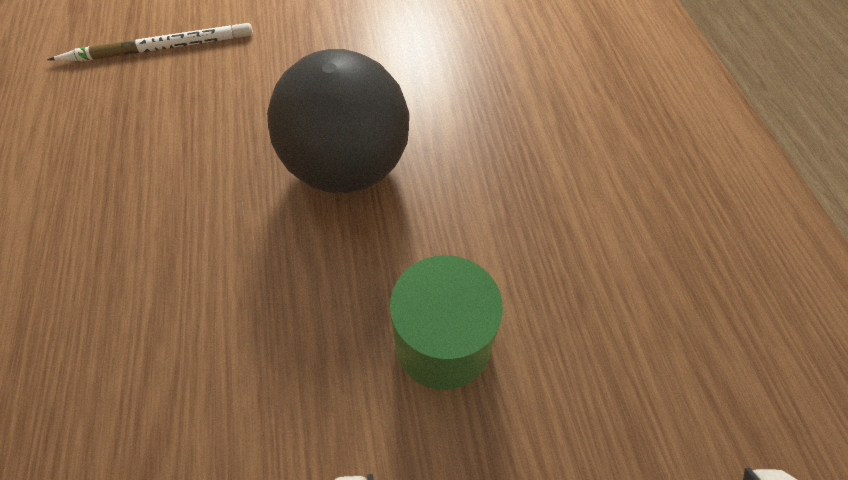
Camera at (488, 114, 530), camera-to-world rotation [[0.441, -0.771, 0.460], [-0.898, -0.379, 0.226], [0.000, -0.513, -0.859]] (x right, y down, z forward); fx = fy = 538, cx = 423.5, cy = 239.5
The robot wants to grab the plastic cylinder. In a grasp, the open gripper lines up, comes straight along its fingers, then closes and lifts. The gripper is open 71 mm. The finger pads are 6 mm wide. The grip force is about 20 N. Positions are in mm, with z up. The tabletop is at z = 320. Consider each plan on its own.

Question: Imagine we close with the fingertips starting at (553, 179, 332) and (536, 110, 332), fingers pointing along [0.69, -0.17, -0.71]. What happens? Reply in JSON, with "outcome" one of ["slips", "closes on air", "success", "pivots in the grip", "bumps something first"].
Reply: {"outcome": "slips"}

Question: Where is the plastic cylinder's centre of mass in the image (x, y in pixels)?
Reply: (444, 324)

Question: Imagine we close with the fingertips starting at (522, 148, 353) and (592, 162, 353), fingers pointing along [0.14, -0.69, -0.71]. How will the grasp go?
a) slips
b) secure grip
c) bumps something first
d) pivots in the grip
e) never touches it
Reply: a

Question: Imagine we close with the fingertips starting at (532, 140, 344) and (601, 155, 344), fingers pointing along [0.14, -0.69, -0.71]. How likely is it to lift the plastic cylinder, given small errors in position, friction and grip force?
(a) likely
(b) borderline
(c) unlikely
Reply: b

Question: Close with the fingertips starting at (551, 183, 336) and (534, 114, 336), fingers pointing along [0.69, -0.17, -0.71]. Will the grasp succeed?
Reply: No.

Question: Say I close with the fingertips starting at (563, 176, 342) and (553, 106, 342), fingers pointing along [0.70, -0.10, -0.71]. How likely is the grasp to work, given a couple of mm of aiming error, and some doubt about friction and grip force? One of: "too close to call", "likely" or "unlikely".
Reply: likely

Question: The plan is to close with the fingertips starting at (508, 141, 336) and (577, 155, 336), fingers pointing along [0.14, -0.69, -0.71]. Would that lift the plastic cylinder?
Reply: No.

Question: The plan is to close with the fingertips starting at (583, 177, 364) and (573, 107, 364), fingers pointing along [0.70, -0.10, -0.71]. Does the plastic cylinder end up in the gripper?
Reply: No

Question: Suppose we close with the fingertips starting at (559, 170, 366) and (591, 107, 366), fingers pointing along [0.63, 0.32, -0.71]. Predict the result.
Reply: The fingers miss it, and close on air.
